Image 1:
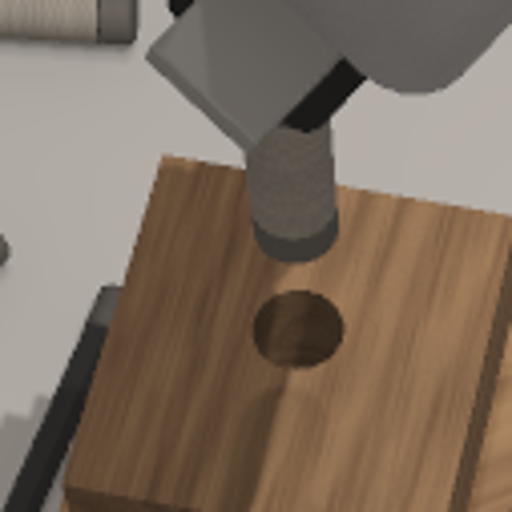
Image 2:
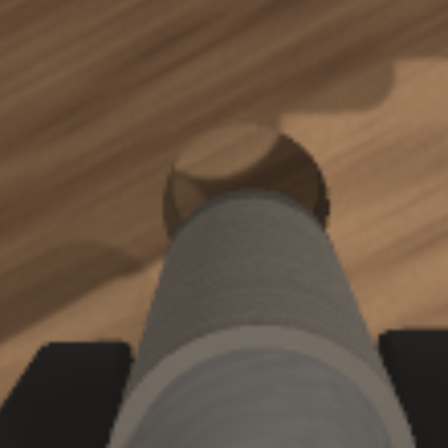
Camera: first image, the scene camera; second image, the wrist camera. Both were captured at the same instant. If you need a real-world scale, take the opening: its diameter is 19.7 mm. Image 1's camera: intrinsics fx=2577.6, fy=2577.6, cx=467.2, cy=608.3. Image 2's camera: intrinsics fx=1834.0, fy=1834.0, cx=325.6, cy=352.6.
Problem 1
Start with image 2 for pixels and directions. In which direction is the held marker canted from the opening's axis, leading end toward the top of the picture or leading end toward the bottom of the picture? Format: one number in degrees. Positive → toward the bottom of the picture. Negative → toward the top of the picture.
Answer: 0
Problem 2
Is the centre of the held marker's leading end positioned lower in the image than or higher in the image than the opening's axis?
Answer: lower
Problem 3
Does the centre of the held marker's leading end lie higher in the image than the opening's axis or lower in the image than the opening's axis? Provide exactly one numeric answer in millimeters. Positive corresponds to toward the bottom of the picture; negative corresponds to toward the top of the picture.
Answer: 2.5
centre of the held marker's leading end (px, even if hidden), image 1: (296, 230)
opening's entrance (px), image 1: (298, 329)
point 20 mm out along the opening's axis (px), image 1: (292, 279)
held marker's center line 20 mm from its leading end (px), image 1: (290, 173)
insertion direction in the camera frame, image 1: [0.00, 0.42, 0.91]
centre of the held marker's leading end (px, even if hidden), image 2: (251, 275)
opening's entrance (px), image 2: (246, 208)
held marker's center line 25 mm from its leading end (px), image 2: (253, 316)
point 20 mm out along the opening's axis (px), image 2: (246, 226)
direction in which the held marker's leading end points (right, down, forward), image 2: [-0.05, -0.18, 0.98]
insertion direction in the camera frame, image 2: [-0.04, -0.18, 0.98]
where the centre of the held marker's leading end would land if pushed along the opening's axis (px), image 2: (249, 228)
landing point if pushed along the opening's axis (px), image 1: (307, 334)
